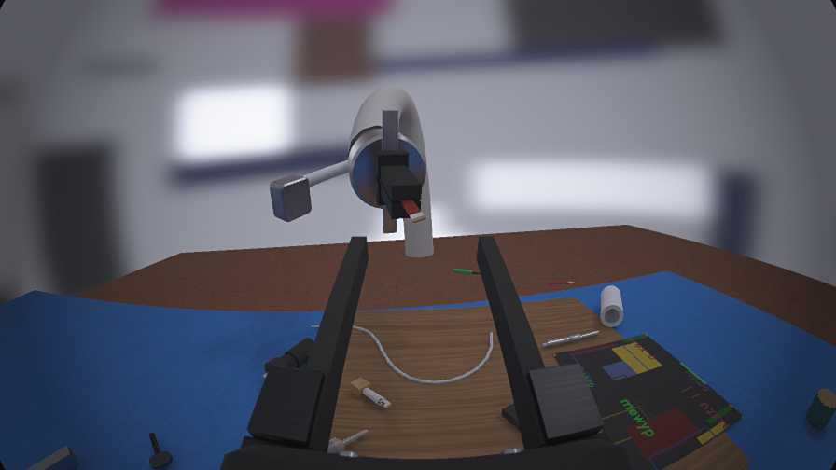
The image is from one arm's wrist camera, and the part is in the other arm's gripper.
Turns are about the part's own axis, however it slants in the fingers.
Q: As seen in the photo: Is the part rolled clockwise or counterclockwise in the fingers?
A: counterclockwise
